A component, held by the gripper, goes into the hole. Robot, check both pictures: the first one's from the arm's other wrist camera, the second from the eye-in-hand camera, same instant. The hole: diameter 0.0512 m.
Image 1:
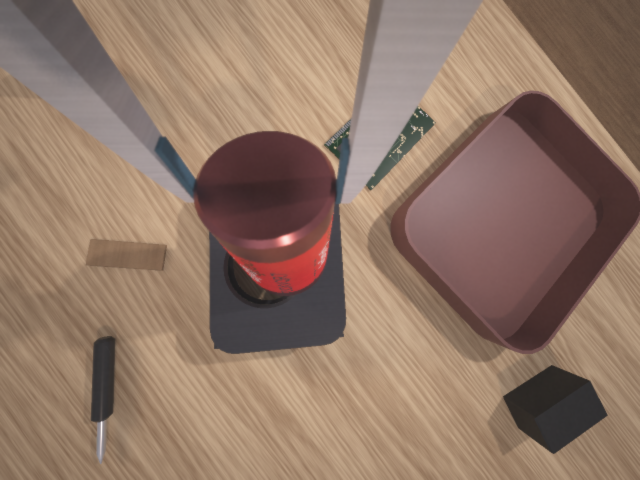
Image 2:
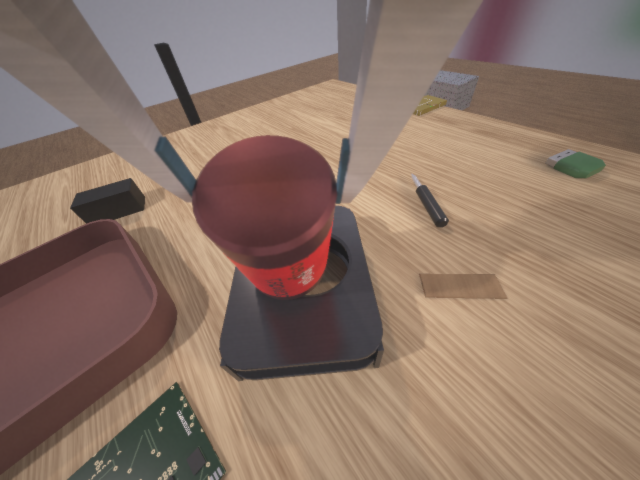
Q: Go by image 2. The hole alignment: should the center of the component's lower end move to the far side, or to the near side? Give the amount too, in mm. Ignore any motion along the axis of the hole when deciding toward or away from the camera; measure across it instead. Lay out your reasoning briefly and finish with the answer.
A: Leading end at [287, 260], hole at [310, 259]
Gap along the axis ≈ 7.9 mm
Pushed straight in, it lands at [289, 268]
Its miss has a component of 2.9 px to the near side
Scale that way ≈ 1.19 px/mm
Offset = 2.9 / 1.19 = 2.4 mm
Answer: 2.4 mm to the far side
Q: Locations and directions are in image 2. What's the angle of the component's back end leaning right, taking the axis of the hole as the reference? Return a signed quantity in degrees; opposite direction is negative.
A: 1
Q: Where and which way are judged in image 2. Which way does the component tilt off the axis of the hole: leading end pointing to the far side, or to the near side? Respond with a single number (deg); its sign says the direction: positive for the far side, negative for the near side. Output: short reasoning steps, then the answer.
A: Leading end at [287, 260]
50 mm back along its center line: [277, 226]
If it were straight, that would be at [269, 199]
The difference has a component of 22.8 px to the near side
At about 1.34 px/mm, that's 22.8 / 1.34 = 17.0 mm
Its back end leans asin(17.0 / 50) = 20° that way, so its leading end points to the far side
Answer: 20
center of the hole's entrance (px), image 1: [266, 265]
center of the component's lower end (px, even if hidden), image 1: [287, 257]
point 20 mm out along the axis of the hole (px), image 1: [263, 267]
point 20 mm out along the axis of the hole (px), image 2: [307, 240]
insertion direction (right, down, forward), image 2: [0.09, 0.70, 0.71]
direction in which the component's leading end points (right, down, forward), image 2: [-0.01, 0.43, 0.90]
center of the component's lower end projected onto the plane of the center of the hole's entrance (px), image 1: [287, 257]
